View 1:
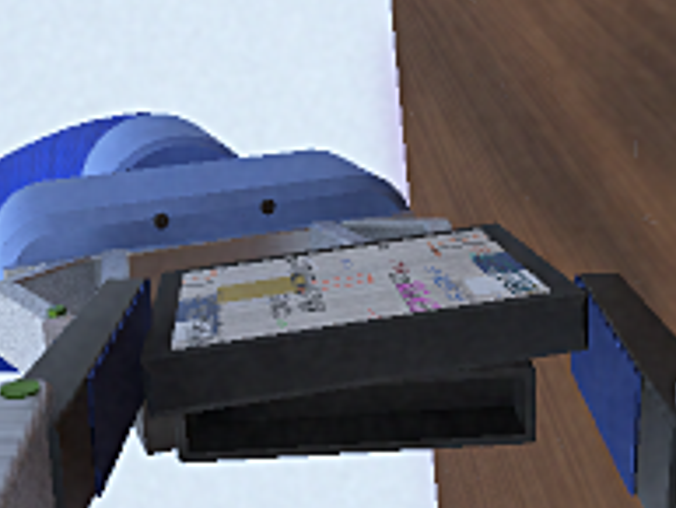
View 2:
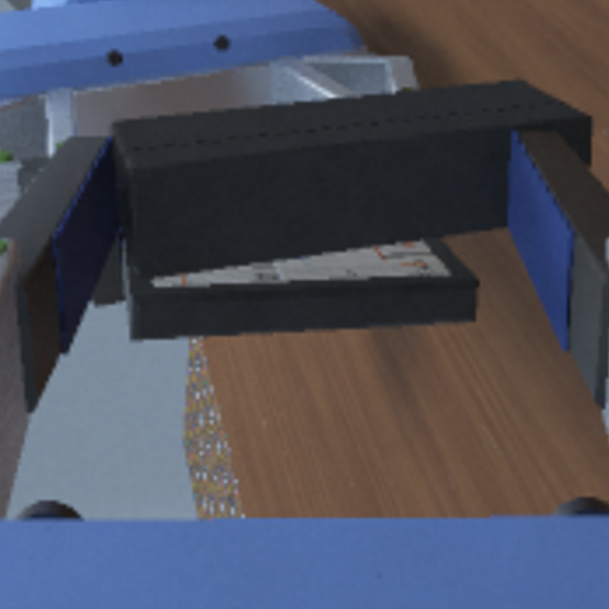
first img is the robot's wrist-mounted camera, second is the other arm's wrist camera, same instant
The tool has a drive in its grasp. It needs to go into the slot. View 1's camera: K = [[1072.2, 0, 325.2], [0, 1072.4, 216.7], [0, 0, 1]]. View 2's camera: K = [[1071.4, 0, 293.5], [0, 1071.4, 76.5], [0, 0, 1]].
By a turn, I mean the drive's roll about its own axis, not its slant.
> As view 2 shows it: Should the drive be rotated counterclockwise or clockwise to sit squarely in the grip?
Counterclockwise
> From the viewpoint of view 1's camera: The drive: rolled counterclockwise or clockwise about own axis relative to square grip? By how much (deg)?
Counterclockwise, 7°
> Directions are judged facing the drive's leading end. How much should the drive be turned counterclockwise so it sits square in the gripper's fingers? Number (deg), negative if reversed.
+7
